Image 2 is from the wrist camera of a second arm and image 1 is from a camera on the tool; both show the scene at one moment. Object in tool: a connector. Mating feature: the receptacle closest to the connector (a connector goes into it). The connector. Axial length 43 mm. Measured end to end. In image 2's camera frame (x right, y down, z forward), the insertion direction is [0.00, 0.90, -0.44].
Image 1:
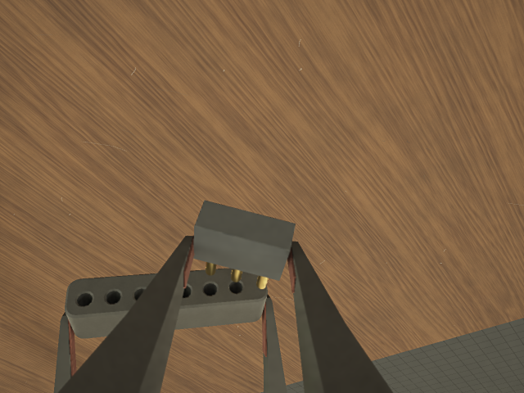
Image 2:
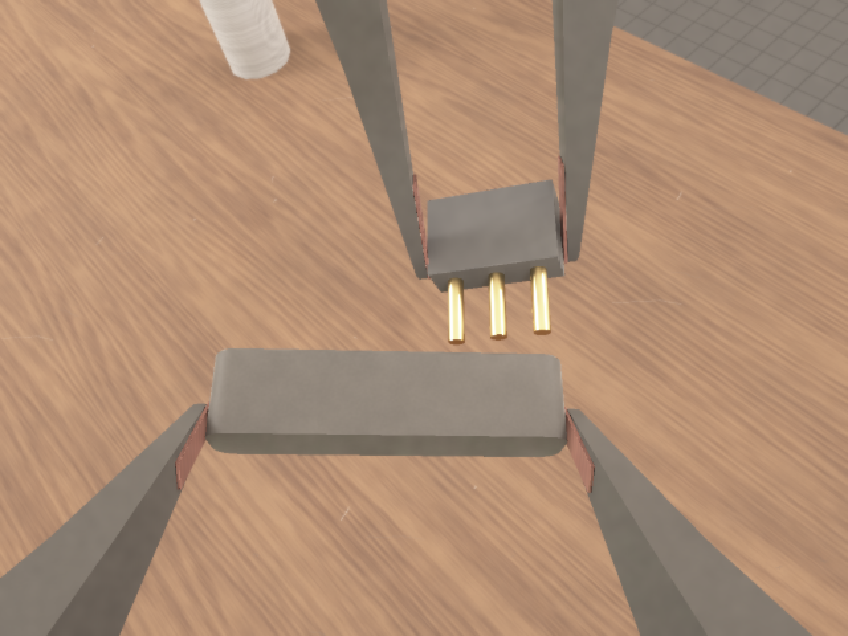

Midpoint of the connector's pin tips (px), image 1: (235, 277)
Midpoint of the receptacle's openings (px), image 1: (210, 288)
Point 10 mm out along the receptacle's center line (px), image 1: (211, 277)
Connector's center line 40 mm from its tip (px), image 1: (245, 229)
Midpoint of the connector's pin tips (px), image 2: (498, 337)
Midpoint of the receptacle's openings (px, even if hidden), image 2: (458, 363)
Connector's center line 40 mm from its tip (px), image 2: (493, 210)
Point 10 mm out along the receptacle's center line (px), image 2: (457, 329)
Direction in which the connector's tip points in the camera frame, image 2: [0.00, 0.92, -0.39]
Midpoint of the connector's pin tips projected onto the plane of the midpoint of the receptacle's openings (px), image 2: (500, 364)
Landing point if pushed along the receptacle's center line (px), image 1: (234, 286)

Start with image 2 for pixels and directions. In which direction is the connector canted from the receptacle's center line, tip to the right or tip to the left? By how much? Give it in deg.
0 degrees

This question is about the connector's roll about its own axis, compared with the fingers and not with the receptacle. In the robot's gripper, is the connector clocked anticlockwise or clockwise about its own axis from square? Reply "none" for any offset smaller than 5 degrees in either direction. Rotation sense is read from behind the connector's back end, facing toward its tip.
Clockwise

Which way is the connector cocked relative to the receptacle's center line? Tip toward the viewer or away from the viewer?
Away

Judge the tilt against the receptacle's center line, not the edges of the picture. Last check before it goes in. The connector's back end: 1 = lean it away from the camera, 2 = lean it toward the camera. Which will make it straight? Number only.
1

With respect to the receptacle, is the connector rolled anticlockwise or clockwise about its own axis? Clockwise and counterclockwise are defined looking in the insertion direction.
Clockwise

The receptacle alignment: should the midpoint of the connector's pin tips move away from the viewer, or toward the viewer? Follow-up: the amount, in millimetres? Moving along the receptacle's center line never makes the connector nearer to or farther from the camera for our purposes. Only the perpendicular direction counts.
Toward, 1.7 mm

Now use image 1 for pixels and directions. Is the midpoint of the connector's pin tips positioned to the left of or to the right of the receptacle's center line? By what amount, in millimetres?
Right, 11.0 mm

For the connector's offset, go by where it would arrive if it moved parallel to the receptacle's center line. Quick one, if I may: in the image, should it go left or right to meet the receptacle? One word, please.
left
